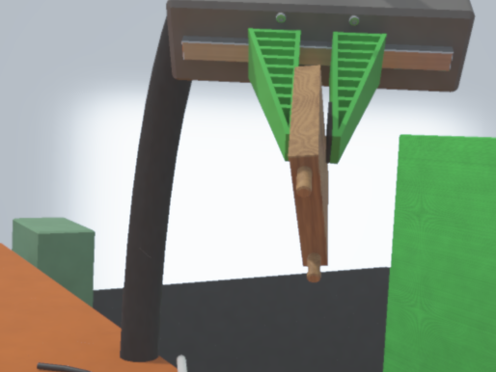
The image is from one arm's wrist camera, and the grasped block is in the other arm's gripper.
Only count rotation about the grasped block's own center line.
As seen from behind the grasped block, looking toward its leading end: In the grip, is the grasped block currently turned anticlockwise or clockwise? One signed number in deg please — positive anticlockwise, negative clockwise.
-8
